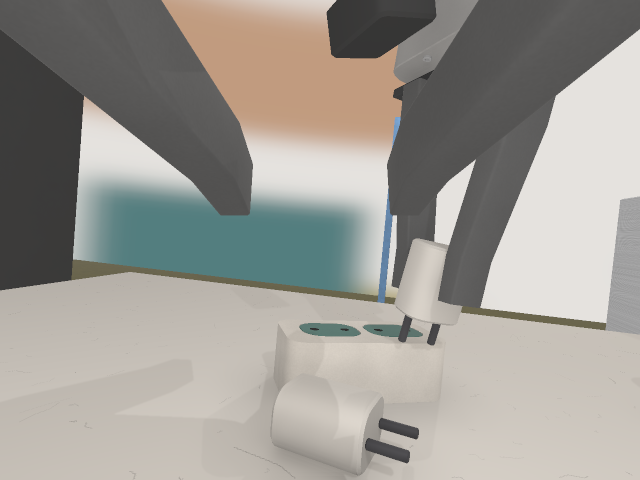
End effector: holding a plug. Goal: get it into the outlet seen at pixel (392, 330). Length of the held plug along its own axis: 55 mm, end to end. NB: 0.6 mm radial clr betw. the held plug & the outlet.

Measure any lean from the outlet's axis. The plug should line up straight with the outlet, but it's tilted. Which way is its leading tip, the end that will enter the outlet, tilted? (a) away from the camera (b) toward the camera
a

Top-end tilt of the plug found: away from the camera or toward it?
The top end is tilted 4° toward the camera.

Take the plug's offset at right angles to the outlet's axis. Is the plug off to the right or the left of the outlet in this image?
The right

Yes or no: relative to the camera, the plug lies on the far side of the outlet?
No

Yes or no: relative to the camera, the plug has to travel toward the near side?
No

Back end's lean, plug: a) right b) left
a

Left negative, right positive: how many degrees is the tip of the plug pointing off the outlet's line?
-10°
